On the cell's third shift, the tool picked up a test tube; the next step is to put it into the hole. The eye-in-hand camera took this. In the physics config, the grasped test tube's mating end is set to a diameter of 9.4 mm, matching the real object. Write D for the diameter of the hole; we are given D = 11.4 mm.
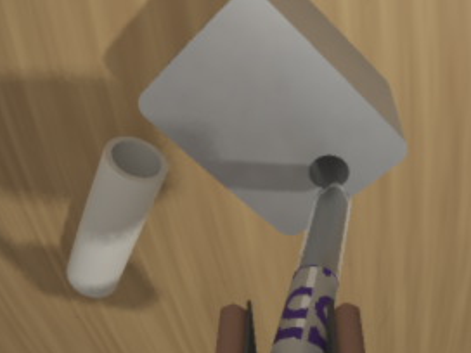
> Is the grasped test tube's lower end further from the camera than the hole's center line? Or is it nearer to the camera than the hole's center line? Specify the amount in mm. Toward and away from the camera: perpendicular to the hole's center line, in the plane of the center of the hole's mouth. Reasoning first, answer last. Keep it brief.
Leading end at (336, 185), hole at (328, 172)
Gap along the axis ≈ 3.3 mm
Pushed straight in, it lands at (336, 179)
Its miss has a component of 6.7 px further from the camera
Scale that way ≈ 2.95 px/mm
Offset = 6.7 / 2.95 = 2.3 mm
Answer: 2.3 mm further
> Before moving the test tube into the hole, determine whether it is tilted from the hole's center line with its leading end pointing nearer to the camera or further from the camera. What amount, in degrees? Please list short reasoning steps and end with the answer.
Leading end at (336, 185)
50 mm back along its center line: (307, 316)
If it were straight, that would be at (336, 331)
The difference has a component of 12.7 px nearer to the camera
At about 3.15 px/mm, that's 12.7 / 3.15 = 4.0 mm
Its tail end leans asin(4.0 / 50) = 5° that way, so its leading end points further from the camera
Answer: 5° further
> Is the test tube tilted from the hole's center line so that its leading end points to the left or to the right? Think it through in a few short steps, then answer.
Leading end at (336, 185)
50 mm back along its center line: (307, 316)
If it were straight, that would be at (336, 331)
The difference has a component of 29.3 px to the left
At about 5.28 px/mm, that's 29.3 / 5.28 = 5.5 mm
Its tail end leans asin(5.5 / 50) = 6° that way, so its leading end points to the right
Answer: Right
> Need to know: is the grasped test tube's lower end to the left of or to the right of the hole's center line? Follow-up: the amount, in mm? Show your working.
Leading end at (336, 185), hole at (328, 172)
Gap along the axis ≈ 3.3 mm
Pushed straight in, it lands at (336, 179)
Its miss has a component of 7.3 px to the right
Scale that way ≈ 3.56 px/mm
Offset = 7.3 / 3.56 = 2.1 mm
Answer: 2.1 mm right
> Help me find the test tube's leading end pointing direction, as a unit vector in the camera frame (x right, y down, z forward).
[0.19, -0.33, 0.93]
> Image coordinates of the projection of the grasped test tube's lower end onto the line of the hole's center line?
(328, 179)
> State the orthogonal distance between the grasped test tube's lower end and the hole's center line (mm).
3.1
